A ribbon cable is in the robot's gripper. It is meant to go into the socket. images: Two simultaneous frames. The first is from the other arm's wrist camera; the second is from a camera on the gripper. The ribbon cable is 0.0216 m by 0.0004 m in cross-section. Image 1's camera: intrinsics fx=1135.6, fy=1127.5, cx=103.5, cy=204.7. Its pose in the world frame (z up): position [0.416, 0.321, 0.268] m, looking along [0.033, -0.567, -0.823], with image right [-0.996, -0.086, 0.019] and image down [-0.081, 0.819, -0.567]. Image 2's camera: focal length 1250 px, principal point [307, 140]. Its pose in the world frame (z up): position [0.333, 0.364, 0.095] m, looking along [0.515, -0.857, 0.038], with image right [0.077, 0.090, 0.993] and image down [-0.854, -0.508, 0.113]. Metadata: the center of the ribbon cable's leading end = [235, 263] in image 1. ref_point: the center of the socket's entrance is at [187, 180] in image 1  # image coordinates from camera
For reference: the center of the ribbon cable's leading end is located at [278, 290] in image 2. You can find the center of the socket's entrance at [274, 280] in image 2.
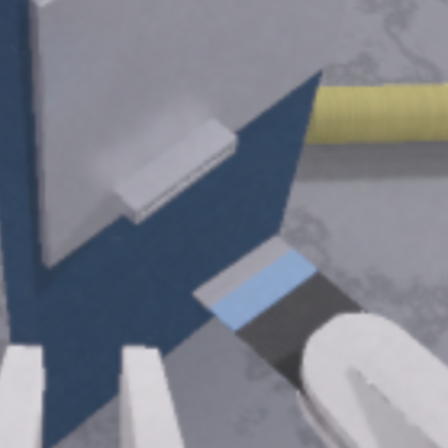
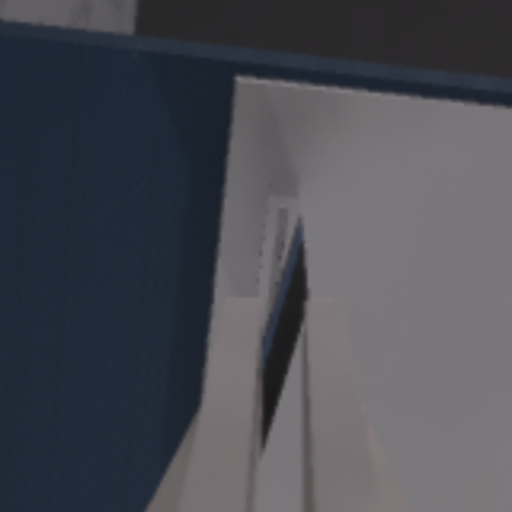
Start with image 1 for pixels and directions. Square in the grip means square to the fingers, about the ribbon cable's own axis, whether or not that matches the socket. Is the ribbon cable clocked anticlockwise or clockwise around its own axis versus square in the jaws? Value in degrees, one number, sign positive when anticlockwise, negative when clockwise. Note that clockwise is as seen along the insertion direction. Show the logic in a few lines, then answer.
Across its leading end, its midline runs from [194, 292] to [274, 236]
Square in the fingers, that would run from [192, 300] to [276, 228]
So it's rolled about 15° clockwise
=> -15

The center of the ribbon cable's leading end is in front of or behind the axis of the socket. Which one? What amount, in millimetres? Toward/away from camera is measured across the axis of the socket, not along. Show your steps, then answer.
Image 1: leading end at [235, 263], socket at [187, 180]
Image 2: leading end at [278, 290], socket at [274, 280]
Let g be the gap along the axis, d the offset away from image 1's camera, and s the offset downward in image 1
s ≈ 5.5 mm
In image 1 it looks 15.9 mm out along the axis: 0.93 g + 0.38 d - 0.01 s = 15.9
In image 2 it looks 0.6 mm across the axis (right is positive): -0.91 d - 0.42 s = 0.6
Solving: g = 18.5 mm, d = -3.2 mm
=> In front, 3.2 mm

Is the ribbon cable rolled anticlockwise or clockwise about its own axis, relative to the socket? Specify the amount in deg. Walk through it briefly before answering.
Across its leading end, its midline runs from [194, 292] to [274, 236]
Matched to the socket, that would run from [192, 297] to [276, 231]
So it's rolled about 9° clockwise
=> Clockwise, 9°

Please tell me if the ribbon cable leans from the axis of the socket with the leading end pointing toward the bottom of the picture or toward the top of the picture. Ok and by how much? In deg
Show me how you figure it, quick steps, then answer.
Leading end at [235, 263]
10 mm back along its center line: [277, 300]
If it were straight, that would be at [277, 301]
The difference has a component of 0.7 px toward the top of the picture
At about 5.85 px/mm, that's 0.7 / 5.85 = 0.1 mm
Its tail end leans asin(0.1 / 10) = 1° that way, so its leading end points toward the bottom of the picture
=> Down, 1°
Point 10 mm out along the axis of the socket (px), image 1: [225, 214]
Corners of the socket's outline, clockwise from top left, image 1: [142, 211], [230, 147], [229, 150], [142, 215]
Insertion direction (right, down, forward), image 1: [-0.67, -0.62, 0.41]
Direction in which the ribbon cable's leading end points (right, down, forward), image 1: [-0.67, -0.61, 0.43]
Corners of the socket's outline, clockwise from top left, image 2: [279, 207], [287, 208], [269, 351], [262, 350]
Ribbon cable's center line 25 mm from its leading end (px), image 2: [280, 379]
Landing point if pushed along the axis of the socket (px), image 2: [280, 240]
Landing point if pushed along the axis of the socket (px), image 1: [162, 198]

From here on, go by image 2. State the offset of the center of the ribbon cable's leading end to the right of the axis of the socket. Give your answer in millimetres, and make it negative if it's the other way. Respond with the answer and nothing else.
0.6

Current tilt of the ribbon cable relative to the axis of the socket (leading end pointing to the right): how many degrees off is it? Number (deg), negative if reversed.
-1
